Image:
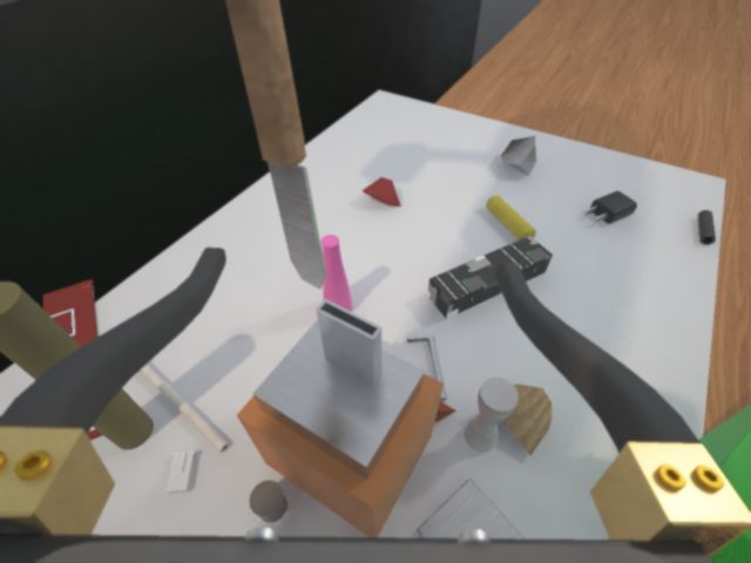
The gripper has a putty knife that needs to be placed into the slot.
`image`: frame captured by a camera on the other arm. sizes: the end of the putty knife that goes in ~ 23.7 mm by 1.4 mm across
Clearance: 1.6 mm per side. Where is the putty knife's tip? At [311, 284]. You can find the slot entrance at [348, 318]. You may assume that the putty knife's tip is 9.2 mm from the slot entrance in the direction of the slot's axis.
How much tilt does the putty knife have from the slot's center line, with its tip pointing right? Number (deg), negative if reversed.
2
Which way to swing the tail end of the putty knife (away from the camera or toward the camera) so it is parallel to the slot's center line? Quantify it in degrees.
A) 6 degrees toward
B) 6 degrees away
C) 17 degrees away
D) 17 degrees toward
D
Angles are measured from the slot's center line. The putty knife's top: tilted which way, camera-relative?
Away from the camera.
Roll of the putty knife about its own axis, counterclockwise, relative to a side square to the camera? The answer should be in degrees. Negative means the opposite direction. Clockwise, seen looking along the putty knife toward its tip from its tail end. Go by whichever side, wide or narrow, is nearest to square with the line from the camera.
30
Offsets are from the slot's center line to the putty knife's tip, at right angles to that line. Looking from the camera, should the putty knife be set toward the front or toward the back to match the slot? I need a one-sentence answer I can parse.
It should be set toward the front.
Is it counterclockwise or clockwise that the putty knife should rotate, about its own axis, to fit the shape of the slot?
Counterclockwise
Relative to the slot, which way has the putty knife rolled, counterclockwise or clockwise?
Clockwise
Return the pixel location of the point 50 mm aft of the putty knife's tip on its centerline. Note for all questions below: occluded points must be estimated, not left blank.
[286, 168]
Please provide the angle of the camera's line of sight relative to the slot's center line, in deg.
37 degrees
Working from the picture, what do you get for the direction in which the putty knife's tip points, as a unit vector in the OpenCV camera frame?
[0.09, 0.84, 0.53]
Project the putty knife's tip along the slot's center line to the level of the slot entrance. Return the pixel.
[313, 297]
